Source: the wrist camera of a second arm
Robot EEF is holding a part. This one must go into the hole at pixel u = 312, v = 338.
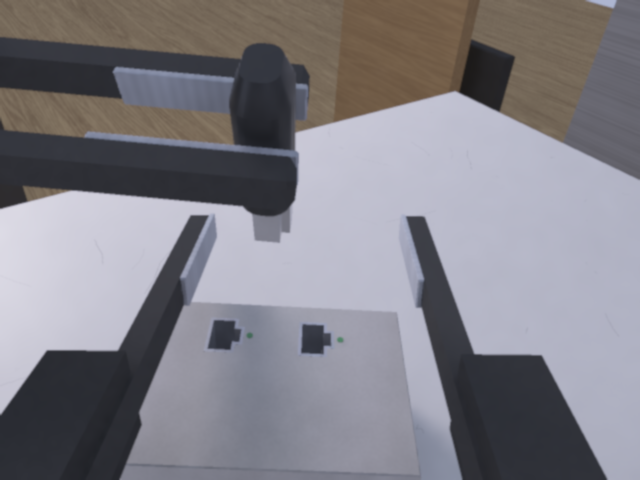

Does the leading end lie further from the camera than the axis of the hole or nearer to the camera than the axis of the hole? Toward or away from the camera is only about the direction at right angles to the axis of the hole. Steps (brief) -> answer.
Leading end at [270, 223], hole at [312, 338]
Gap along the axis ≈ 41.8 mm
Pushed straight in, it lands at [269, 332]
Its miss has a component of 4.9 px further from the camera
Scale that way ≈ 2.43 px/mm
Offset = 4.9 / 2.43 = 2.0 mm
Final answer: further
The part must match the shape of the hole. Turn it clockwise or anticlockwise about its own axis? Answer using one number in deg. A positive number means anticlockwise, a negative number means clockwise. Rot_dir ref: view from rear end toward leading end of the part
3
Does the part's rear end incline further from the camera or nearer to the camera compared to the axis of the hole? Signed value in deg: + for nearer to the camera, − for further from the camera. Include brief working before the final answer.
If it were straight, the part would be seen about 54° from end-on
It's seen about 35° from end-on
Its rear end leans 54 - 35 = 19° nearer to the camera, so its leading end points further from the camera
Final answer: 19
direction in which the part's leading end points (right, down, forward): [-0.05, 0.55, 0.84]
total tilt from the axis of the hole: 19°
